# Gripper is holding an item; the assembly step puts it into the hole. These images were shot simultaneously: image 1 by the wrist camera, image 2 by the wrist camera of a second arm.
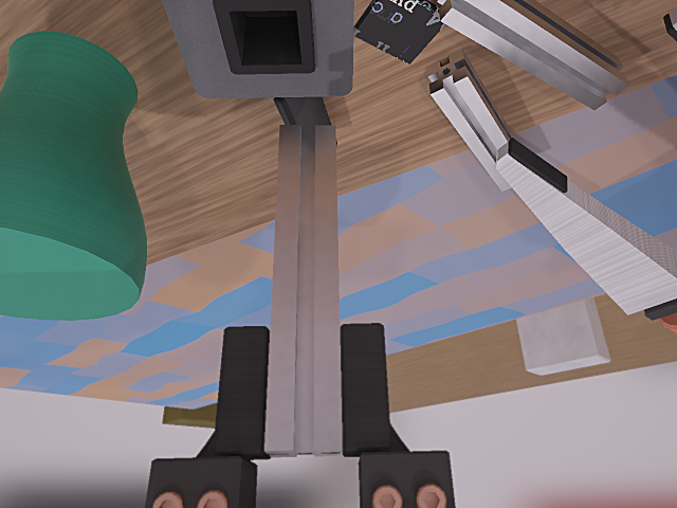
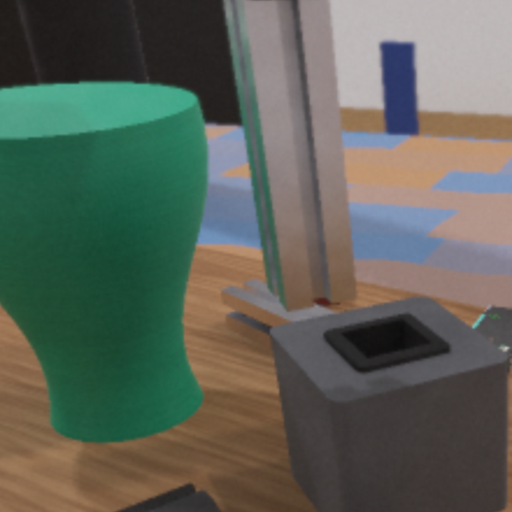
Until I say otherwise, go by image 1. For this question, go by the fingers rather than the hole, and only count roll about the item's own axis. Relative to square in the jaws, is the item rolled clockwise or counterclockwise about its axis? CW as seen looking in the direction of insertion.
clockwise
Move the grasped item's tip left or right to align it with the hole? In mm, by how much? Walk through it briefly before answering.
Tip at (308, 143), hole at (267, 39)
Gap along the axis ≈ 18.2 mm
Pushed straight in, it lands at (309, 95)
Its miss has a component of 43.5 px right
Scale that way ≈ 3.6 px/mm
Offset = 43.5 / 3.6 = 12.1 mm
So: left, 12.1 mm
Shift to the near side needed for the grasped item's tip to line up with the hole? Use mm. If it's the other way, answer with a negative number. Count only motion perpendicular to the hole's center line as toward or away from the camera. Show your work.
Image 1: tip at (308, 143), hole at (267, 39)
Image 2: tip at (311, 293), hole at (385, 337)
Let g be the gap along the axis, d the offset away from image 1's camera, and s the offset to the right in image 1
s ≈ 12.1 mm
In image 1 it looks 25.3 mm out along the axis: 0.64 g + 0.77 d - 0.05 s = 25.3
In image 2 it looks 10.1 mm out along the axis: 0.92 g - 0.1 d - 0.39 s = 10.1
Solving: g = 18.1 mm, d = 18.6 mm
So: 18.6
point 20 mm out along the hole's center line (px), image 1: (263, 96)
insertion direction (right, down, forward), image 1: [-0.03, -0.89, 0.46]
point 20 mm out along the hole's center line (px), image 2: (379, 256)
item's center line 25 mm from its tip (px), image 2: (296, 171)
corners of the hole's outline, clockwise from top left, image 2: (340, 332), (402, 319), (432, 343), (367, 358)
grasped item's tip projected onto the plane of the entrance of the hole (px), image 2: (321, 371)
